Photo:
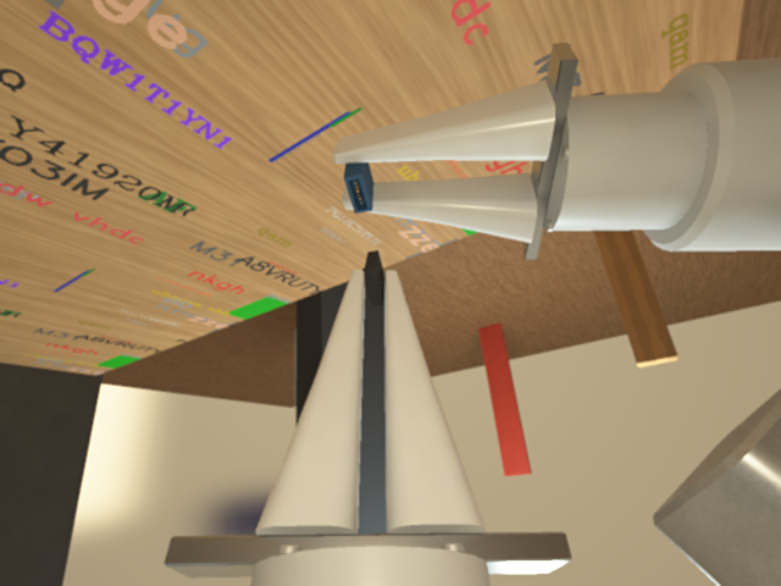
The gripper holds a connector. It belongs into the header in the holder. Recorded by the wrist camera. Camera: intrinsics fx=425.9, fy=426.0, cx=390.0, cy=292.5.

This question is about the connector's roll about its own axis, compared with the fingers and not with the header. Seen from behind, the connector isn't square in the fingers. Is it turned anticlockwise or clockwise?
anticlockwise
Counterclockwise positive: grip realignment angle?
-14°
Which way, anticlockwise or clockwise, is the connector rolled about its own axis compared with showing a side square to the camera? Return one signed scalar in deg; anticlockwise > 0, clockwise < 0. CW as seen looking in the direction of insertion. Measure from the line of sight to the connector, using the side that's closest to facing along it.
+21
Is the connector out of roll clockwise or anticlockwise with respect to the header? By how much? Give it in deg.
Anticlockwise, 1°
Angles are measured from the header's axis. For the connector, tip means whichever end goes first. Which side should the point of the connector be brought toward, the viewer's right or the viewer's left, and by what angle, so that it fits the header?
The viewer's left, 4°
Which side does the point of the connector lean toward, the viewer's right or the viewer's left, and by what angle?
The viewer's right, 4°
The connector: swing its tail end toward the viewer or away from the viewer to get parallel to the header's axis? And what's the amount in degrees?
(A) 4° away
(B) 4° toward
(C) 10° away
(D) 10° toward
C
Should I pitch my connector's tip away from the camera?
No.
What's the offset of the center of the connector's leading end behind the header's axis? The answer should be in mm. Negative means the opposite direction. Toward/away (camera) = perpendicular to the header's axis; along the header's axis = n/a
+14.1
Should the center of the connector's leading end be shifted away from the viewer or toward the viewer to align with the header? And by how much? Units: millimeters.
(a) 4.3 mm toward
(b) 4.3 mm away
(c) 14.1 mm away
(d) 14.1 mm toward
d
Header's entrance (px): (358, 195)
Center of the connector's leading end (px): (377, 266)
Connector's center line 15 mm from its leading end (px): (373, 287)
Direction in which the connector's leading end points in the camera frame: [0.06, -0.58, 0.81]
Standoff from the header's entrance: 28.9 mm
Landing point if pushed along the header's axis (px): (378, 223)
